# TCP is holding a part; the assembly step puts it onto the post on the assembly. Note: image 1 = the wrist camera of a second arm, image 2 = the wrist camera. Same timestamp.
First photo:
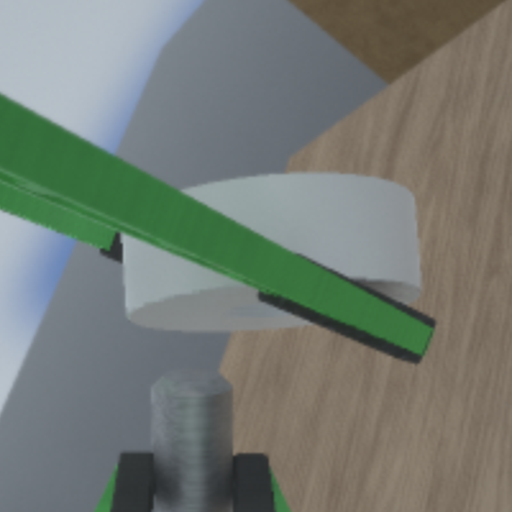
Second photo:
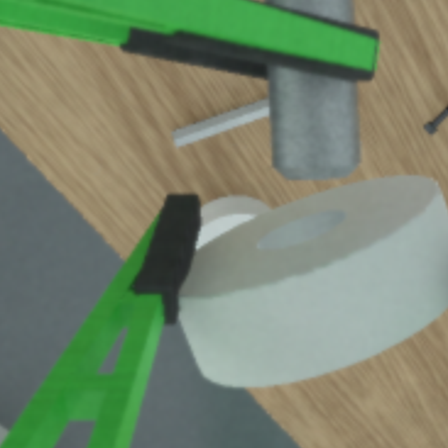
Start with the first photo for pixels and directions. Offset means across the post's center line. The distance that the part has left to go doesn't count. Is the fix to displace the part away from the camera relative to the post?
No
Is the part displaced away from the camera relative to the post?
Yes
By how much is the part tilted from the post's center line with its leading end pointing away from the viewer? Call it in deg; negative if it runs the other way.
-18
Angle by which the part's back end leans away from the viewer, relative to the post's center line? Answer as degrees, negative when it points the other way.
18
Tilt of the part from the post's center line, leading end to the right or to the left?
right
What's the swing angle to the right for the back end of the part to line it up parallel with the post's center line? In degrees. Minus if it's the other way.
3
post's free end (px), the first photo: [191, 374]
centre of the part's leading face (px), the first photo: [271, 309]
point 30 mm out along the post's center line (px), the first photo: [188, 186]
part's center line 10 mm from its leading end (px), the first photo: [267, 250]
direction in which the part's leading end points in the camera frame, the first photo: [0.06, 1.00, -0.05]
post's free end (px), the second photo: [317, 177]
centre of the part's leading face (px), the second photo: [301, 229]
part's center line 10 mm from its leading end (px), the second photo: [321, 282]
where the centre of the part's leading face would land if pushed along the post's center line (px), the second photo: [299, 171]
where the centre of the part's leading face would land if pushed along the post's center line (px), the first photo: [271, 367]
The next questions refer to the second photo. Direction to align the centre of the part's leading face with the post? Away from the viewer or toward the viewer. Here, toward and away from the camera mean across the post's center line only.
toward
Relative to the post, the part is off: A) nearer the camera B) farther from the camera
B
